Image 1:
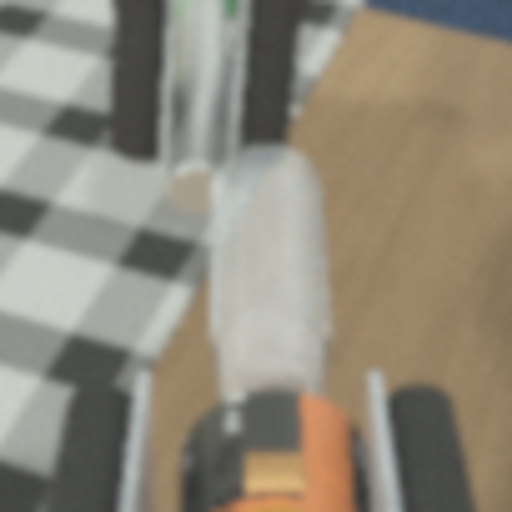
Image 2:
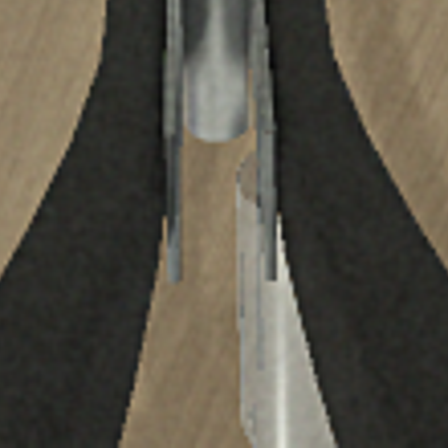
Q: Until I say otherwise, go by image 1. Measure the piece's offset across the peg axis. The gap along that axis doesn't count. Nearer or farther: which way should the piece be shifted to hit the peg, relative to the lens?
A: Farther

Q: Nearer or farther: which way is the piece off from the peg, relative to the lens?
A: Nearer

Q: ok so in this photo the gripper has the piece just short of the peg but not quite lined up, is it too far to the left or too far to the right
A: too far to the right

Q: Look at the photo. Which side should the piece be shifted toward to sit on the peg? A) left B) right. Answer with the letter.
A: A
